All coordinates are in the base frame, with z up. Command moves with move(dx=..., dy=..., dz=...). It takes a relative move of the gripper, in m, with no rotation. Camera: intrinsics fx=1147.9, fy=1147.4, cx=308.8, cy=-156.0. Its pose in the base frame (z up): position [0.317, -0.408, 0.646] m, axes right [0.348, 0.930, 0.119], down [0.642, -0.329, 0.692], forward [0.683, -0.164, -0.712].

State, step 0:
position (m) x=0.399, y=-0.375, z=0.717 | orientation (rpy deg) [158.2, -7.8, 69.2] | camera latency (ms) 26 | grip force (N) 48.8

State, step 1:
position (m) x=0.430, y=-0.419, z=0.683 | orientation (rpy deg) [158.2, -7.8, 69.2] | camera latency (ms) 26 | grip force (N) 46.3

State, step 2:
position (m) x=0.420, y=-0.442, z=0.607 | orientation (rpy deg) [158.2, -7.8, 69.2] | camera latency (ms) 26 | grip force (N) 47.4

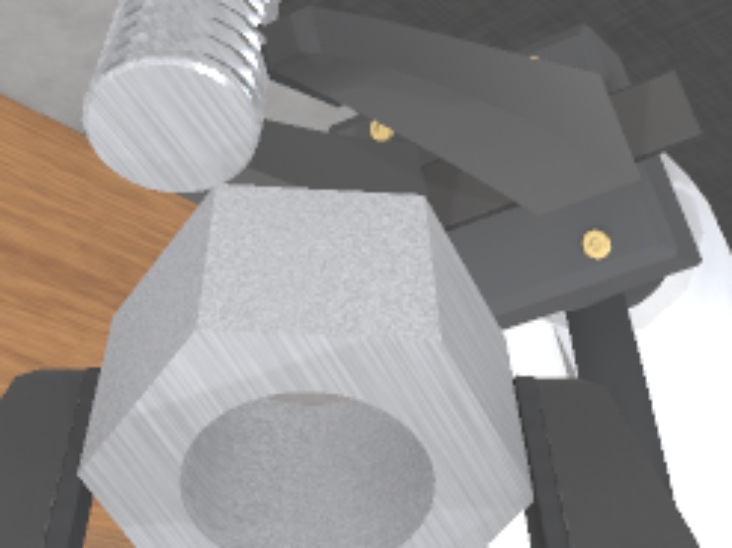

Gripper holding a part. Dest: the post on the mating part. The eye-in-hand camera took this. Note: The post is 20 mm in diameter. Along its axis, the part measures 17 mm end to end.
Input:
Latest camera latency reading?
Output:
26 ms
